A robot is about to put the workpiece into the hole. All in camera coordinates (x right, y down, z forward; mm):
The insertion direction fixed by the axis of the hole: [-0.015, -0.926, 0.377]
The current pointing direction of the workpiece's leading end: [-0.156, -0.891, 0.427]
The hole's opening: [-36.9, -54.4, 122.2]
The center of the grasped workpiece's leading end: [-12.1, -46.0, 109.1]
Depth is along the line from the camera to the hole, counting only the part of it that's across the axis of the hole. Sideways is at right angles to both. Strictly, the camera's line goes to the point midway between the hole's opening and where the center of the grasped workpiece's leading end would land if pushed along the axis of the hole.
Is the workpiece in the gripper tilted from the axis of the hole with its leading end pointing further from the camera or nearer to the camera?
further
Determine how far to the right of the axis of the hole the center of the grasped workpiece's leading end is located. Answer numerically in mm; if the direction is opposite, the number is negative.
21.6
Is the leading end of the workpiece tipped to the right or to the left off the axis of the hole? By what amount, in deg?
7.0° left
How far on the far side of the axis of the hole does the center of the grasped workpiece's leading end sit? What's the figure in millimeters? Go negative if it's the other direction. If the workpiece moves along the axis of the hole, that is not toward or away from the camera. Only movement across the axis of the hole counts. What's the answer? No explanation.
-14.9
